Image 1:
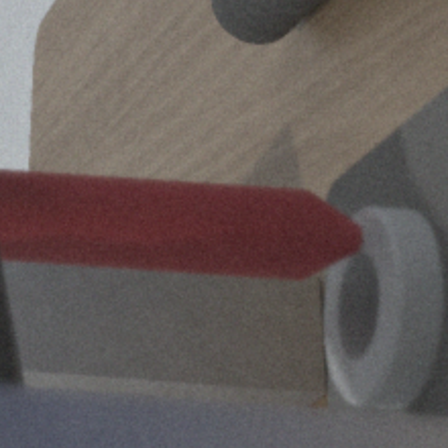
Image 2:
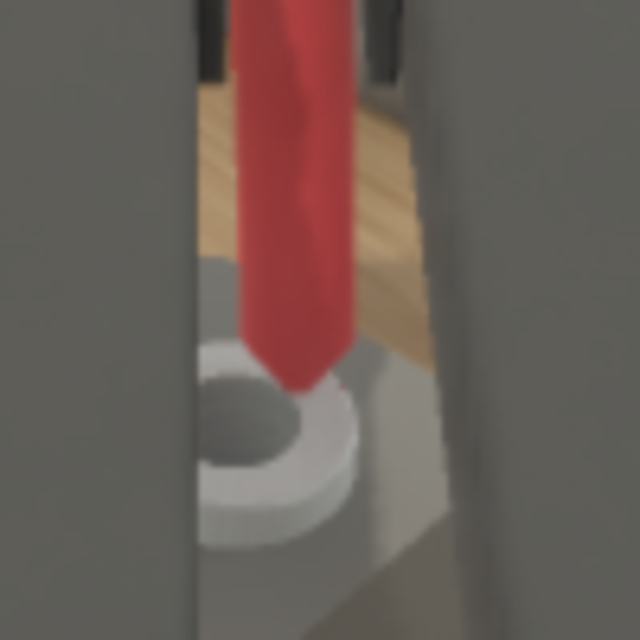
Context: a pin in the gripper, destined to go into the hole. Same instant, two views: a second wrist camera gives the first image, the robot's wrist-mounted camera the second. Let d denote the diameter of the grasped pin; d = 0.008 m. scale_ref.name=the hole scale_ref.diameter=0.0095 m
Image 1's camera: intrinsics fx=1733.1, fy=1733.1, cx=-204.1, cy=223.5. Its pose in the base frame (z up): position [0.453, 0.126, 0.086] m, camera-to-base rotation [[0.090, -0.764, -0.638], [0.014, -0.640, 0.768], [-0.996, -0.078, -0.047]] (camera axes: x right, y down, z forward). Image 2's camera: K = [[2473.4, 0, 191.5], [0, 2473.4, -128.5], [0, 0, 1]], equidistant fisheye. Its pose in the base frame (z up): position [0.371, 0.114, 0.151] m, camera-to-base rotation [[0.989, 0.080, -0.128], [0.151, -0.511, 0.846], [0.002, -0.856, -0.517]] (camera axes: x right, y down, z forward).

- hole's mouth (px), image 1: (358, 305)
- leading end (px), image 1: (358, 238)
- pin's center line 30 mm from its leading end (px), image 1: (15, 215)
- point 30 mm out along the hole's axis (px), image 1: (16, 279)
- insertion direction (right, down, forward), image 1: [1.00, 0.08, 0.05]
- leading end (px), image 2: (299, 384)
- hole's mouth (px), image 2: (233, 420)
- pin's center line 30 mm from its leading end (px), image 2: (293, 28)
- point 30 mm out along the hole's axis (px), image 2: (239, 73)
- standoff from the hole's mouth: 0 mm
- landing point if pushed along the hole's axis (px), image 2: (298, 386)
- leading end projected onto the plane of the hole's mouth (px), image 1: (360, 238)
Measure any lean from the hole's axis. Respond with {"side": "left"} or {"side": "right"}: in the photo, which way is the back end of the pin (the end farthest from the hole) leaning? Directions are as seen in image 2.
{"side": "left"}
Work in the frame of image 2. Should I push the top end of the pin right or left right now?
Right
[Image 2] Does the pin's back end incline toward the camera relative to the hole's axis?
no
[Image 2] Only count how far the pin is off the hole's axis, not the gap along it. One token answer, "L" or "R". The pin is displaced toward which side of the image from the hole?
R
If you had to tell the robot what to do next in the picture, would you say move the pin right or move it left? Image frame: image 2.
I'd say move it left.
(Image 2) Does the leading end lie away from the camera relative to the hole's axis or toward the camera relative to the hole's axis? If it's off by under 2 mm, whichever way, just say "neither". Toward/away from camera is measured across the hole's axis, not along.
away
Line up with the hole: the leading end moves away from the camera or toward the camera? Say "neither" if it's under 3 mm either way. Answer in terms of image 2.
toward
